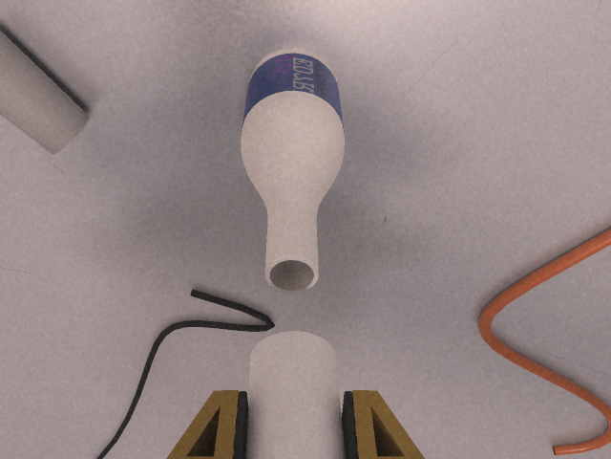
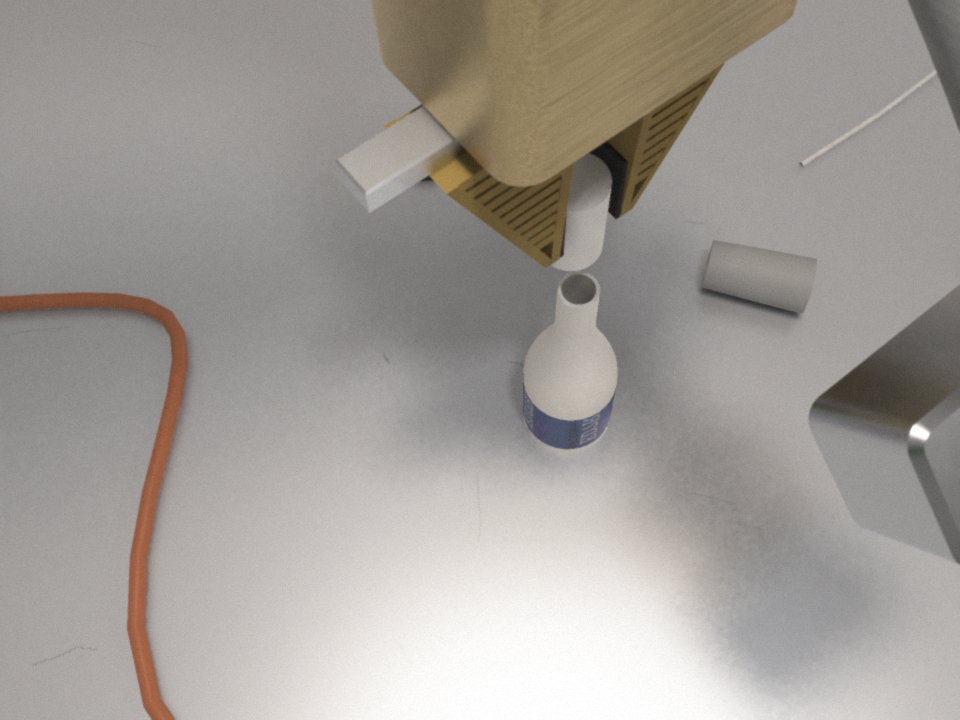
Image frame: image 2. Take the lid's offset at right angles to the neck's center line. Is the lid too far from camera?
Yes
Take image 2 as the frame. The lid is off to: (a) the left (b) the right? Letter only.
a
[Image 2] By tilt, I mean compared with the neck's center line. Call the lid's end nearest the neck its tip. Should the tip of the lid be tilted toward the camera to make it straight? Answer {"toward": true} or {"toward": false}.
{"toward": true}
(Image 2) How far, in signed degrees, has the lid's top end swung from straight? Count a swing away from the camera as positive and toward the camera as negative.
-2.4°
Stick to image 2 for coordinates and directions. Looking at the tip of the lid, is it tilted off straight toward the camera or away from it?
Away
